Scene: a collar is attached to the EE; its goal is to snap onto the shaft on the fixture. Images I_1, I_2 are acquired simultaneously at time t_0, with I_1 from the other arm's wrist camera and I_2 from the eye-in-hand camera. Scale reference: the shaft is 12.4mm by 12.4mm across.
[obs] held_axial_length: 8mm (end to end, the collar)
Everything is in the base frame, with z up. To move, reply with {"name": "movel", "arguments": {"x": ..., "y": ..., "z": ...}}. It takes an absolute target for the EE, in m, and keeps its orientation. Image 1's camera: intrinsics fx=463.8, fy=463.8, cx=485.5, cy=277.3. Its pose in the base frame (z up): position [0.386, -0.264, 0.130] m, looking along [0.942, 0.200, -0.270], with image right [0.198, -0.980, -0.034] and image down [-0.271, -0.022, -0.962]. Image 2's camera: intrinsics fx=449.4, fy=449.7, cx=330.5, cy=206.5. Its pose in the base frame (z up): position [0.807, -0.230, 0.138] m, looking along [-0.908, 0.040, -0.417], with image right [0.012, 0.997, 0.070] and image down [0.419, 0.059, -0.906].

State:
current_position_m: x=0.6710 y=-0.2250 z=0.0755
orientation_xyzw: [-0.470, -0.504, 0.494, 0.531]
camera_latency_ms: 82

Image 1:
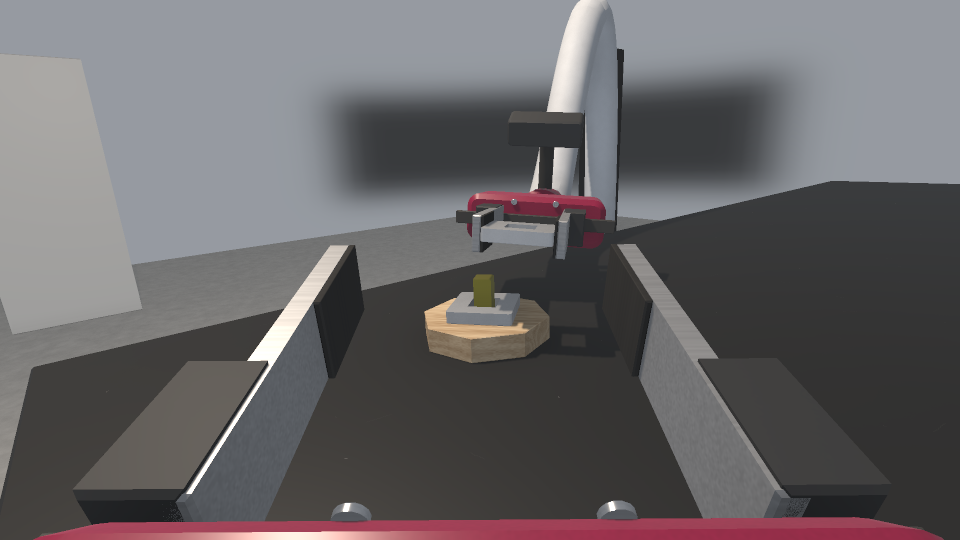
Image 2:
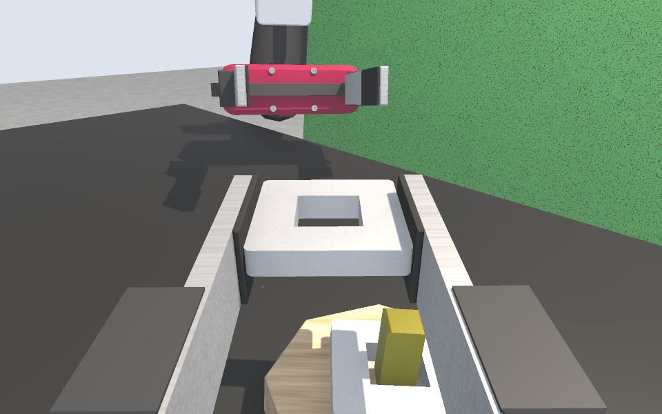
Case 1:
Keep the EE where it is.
{"name": "movel", "arguments": {"x": 0.6710, "y": -0.2250, "z": 0.0755}}
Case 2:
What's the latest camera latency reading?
82 ms
